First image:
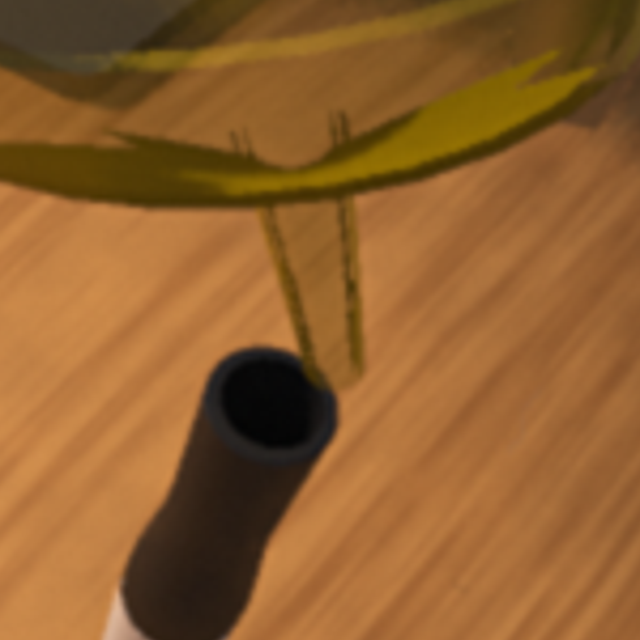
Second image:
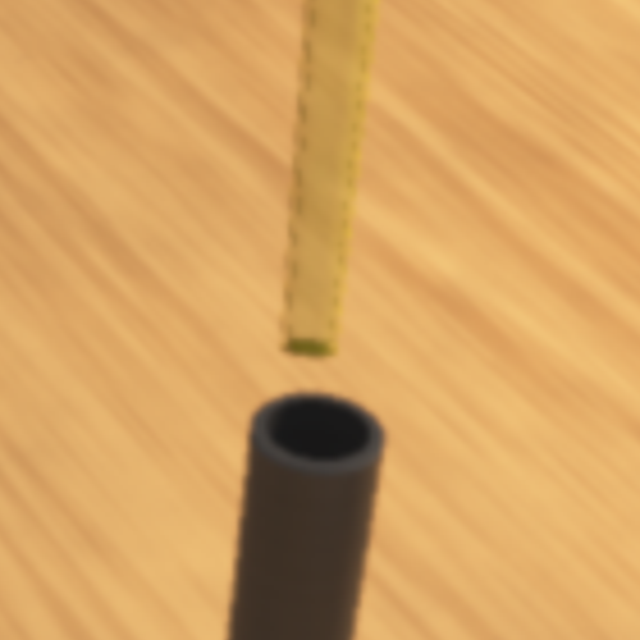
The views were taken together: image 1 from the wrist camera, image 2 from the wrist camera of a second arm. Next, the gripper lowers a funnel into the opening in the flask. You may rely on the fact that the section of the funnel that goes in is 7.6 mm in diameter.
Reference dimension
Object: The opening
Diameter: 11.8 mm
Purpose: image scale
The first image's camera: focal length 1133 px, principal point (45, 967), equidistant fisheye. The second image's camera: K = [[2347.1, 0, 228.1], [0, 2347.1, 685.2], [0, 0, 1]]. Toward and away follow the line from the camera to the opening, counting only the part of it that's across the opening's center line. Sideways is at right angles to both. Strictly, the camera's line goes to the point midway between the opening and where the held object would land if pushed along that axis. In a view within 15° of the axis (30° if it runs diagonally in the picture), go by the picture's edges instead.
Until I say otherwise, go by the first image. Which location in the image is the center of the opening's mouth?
(273, 402)
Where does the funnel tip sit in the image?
(334, 363)
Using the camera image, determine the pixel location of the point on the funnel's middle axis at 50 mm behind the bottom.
(276, 70)
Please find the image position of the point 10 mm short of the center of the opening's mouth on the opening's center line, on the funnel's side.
(293, 359)
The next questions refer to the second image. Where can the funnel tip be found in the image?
(308, 350)
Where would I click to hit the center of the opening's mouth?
(318, 429)
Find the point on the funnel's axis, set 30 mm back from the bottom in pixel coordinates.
(336, 59)
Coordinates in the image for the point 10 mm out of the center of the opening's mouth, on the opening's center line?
(328, 353)
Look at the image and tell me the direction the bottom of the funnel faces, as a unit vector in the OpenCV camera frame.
[-0.08, 0.92, 0.38]
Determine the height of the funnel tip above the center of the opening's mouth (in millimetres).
12.2 mm
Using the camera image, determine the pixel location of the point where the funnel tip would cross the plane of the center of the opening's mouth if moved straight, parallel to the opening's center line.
(296, 443)
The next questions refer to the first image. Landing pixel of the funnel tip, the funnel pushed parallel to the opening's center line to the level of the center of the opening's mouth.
(306, 415)
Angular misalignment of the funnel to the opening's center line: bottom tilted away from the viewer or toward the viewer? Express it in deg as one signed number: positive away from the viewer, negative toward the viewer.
14.5
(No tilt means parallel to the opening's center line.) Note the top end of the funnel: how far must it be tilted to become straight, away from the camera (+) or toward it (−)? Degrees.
14.5°
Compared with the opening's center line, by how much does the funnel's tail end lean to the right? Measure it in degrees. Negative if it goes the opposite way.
-13.5
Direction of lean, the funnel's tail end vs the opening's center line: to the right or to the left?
left
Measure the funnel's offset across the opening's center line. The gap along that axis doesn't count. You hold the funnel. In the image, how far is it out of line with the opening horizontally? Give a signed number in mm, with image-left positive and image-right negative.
-3.8 mm
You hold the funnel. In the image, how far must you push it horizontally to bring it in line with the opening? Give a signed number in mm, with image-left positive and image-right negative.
+3.8 mm
